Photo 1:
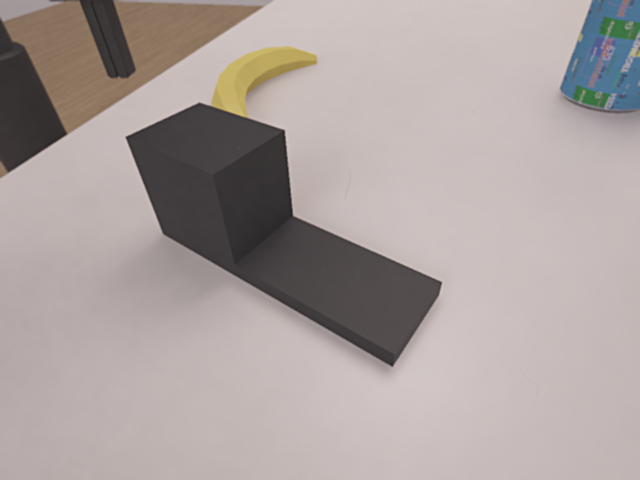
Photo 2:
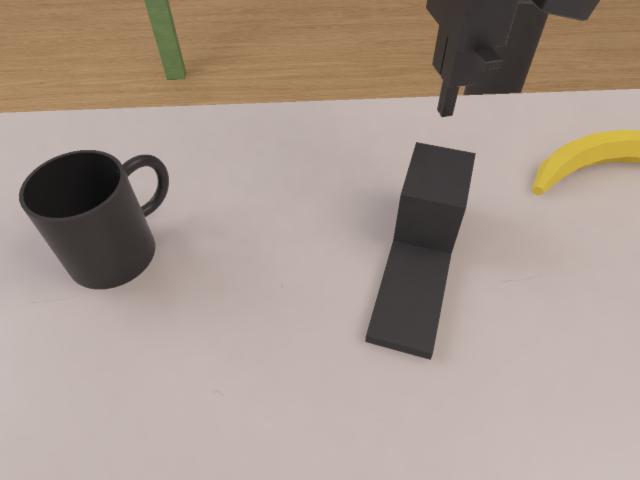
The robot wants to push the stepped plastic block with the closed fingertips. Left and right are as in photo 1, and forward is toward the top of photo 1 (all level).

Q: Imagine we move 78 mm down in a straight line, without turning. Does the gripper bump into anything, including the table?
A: Yes.
